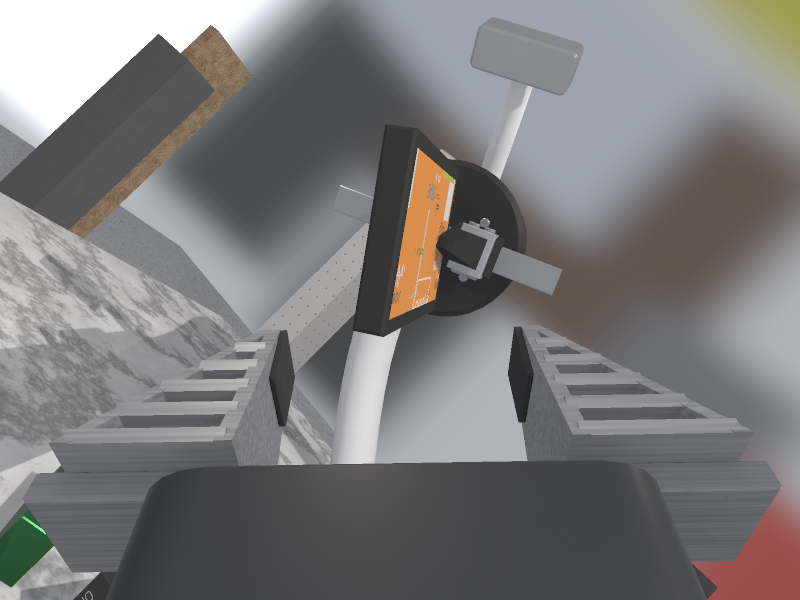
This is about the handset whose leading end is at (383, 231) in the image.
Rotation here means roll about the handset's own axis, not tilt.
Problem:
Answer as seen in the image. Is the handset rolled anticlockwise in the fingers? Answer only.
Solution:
yes
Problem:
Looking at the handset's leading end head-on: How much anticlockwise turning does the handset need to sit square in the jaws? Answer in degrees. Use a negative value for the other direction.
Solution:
-11
